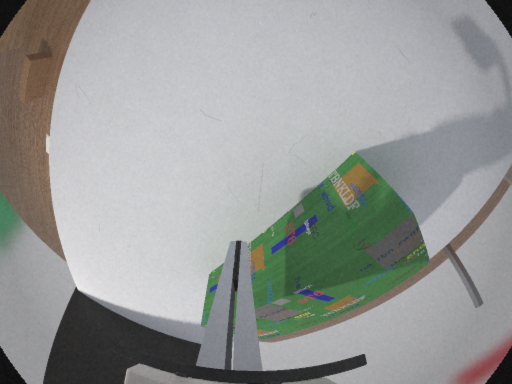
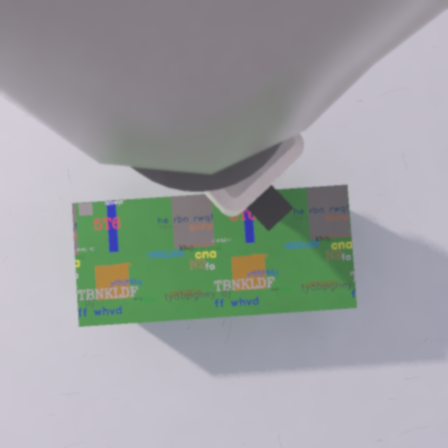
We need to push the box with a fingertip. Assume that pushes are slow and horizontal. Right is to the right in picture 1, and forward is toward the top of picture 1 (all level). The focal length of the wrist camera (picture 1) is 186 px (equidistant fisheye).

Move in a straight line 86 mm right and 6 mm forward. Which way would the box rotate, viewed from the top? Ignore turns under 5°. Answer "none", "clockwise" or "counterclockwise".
clockwise

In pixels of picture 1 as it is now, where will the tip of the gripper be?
[364, 235]

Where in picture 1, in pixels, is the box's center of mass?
[302, 278]

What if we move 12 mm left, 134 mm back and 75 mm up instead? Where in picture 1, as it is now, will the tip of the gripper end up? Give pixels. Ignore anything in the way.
[234, 371]

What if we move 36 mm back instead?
[242, 275]
